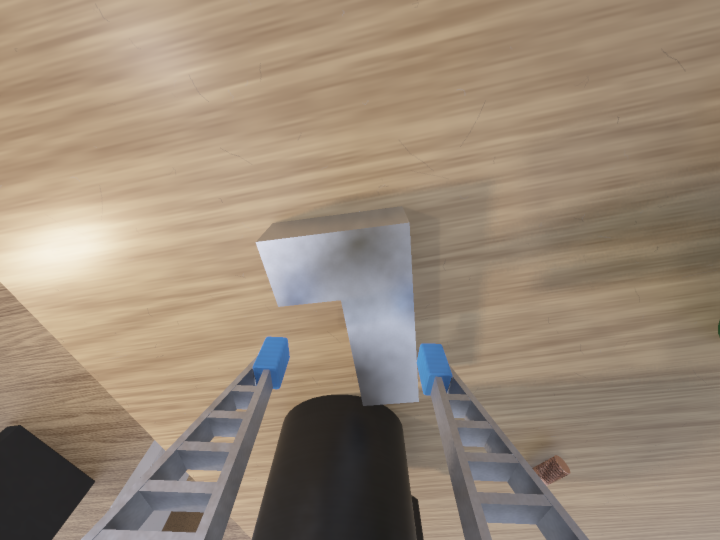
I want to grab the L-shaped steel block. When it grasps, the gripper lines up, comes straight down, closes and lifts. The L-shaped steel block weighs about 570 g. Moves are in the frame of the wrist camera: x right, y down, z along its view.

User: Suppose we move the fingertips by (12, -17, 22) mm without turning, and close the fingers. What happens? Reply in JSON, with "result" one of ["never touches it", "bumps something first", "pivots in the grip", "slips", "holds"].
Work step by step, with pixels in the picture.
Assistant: Open fingertips: (326, 297) and (432, 302)
Their height above the table: 6 mm
Way in: clear.
The fingers overlap it by 15 mm from their tips.
Width at the pads: 30 mm
Once gripped, the pads press on it about 10° from head-on.
Weight: about 570 g
Center of mass: (365, 307), 5 mm horizontally from the middle of where it's gripped
The pads can hold that.
Answer: {"result": "holds"}
